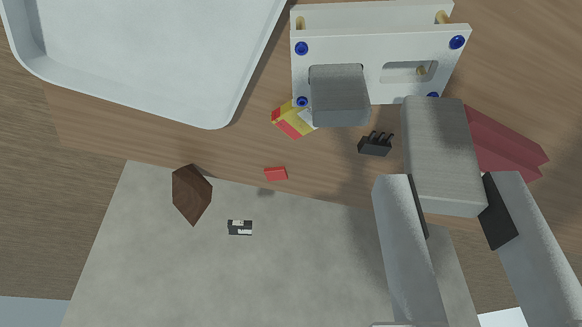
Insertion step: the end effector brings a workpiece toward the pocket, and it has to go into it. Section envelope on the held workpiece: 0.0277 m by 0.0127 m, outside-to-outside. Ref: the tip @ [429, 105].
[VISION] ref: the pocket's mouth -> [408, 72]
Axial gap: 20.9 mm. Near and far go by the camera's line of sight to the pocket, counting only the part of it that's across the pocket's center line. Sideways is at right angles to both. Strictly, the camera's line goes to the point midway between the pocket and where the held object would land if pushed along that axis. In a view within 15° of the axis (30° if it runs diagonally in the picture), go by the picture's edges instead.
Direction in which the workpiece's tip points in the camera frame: [0.16, -0.81, 0.57]
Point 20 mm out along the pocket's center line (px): [417, 97]
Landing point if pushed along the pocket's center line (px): [419, 79]
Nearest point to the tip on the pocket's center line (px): [418, 98]
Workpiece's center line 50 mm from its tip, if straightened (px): [464, 188]
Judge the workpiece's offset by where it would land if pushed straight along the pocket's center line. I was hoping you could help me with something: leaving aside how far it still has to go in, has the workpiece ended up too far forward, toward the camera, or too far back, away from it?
back
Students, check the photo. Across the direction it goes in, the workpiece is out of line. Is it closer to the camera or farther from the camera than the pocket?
Farther
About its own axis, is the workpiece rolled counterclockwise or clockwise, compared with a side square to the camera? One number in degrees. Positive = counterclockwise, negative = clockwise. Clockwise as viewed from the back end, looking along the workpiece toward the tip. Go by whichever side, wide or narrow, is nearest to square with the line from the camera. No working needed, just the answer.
-24
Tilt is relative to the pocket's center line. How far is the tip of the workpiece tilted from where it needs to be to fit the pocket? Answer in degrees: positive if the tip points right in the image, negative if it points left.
+8°
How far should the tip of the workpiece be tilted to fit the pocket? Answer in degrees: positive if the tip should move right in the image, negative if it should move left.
-8°
